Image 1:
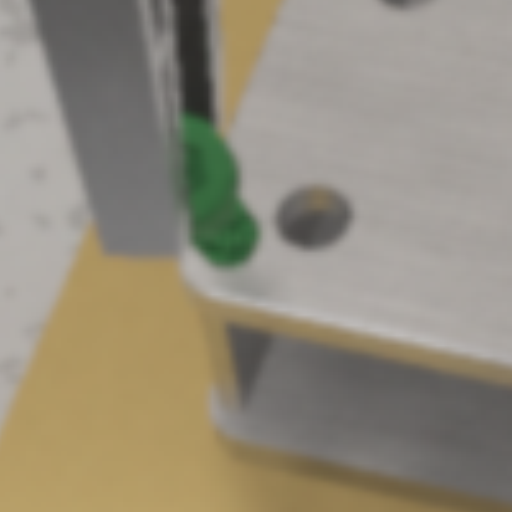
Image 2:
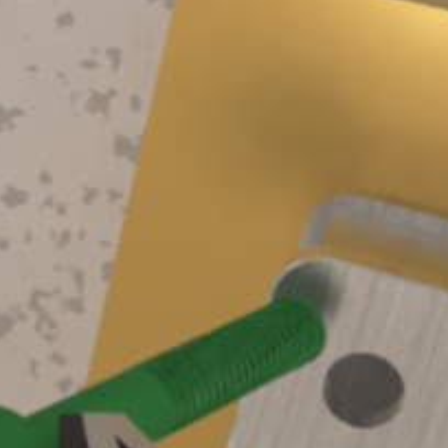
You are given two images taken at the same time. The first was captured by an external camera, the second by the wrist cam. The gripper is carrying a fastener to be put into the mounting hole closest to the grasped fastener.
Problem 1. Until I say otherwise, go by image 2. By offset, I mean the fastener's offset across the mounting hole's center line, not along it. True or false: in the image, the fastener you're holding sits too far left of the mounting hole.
True
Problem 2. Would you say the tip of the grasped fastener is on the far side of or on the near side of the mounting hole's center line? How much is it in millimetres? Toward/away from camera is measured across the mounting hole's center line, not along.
near side, 6.7 mm
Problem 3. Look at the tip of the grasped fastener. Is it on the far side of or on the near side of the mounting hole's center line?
near side
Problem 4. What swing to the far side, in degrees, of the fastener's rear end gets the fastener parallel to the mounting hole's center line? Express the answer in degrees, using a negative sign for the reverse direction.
-10
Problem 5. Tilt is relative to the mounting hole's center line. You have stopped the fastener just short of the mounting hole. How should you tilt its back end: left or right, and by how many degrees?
Right, 25°
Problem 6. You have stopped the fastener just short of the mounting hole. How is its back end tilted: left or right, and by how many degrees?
Left, 25°
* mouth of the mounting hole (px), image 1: [313, 217]
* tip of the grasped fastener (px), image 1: [227, 236]
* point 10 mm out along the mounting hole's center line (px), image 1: [305, 169]
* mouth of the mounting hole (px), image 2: [363, 390]
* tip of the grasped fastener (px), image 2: [298, 328]
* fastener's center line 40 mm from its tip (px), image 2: [59, 445]
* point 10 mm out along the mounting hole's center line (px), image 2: [354, 421]
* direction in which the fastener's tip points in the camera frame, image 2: [0.71, -0.27, 0.66]
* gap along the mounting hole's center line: 6.1 mm
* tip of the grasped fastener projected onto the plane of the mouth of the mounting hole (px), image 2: [304, 313]
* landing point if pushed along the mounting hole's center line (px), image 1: [233, 265]
